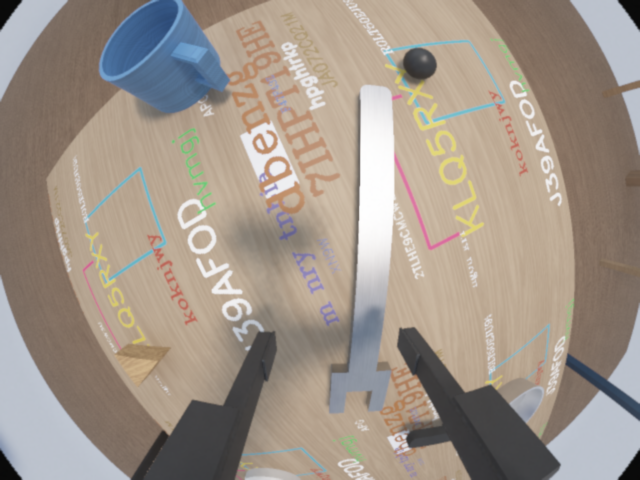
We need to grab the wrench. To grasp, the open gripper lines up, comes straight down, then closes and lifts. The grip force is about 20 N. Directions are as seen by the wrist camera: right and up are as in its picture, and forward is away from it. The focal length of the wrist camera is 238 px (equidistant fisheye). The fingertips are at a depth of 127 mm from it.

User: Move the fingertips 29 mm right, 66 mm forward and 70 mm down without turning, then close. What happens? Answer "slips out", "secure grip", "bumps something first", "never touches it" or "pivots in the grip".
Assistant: pivots in the grip

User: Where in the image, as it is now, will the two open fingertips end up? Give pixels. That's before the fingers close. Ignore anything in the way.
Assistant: (323, 379) and (398, 373)

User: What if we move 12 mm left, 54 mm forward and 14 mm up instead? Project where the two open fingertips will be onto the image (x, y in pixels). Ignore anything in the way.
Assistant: (272, 296) and (363, 295)

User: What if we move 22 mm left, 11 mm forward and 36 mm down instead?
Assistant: (250, 377) and (355, 379)

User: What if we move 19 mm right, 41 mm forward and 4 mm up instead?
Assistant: (311, 314) and (404, 310)

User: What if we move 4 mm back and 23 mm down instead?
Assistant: (277, 376) and (396, 372)
